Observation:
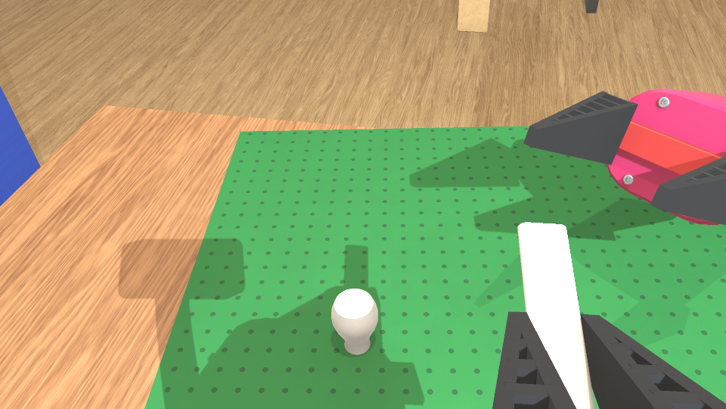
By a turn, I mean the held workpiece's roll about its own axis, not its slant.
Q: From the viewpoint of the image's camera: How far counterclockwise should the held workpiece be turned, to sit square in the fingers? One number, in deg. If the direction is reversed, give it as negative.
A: 4
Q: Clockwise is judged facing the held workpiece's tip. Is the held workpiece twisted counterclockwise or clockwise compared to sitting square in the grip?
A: Counterclockwise
